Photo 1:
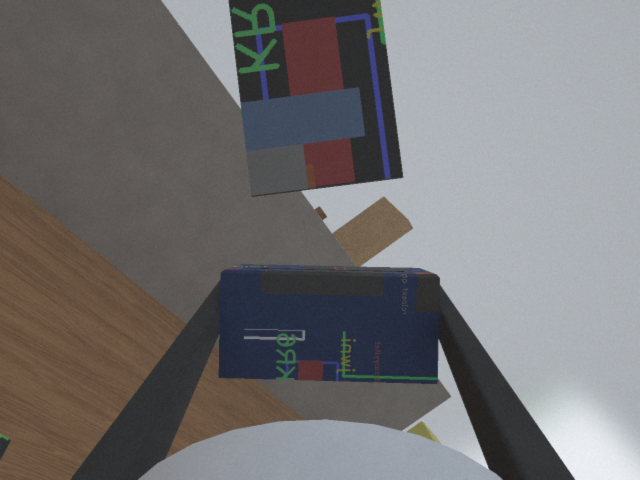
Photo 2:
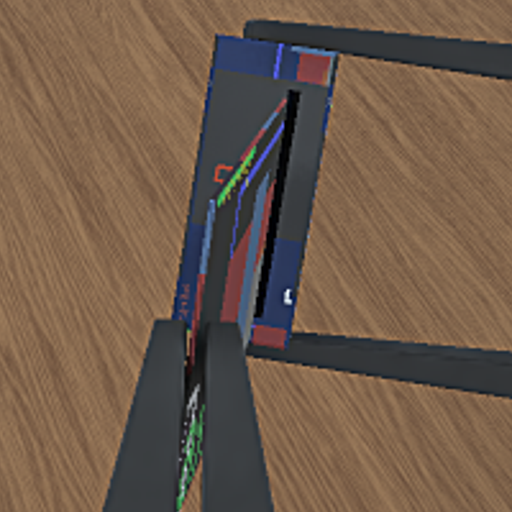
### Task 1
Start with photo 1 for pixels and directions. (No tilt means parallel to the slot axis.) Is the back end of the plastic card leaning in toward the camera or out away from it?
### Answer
away
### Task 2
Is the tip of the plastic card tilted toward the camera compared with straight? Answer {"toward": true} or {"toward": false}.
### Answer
{"toward": true}
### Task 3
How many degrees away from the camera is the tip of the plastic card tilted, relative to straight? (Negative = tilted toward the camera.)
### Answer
-2.6°
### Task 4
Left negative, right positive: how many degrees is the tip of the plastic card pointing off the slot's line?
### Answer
8.2°
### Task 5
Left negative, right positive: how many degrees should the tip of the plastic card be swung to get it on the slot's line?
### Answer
-8.2°
